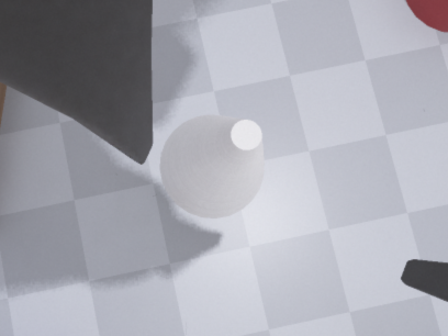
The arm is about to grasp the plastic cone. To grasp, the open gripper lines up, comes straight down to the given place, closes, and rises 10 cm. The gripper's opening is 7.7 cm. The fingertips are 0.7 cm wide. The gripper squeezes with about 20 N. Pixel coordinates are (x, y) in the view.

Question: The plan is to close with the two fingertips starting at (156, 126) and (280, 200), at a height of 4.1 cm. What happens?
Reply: It's held firmly, and lifts cleanly.
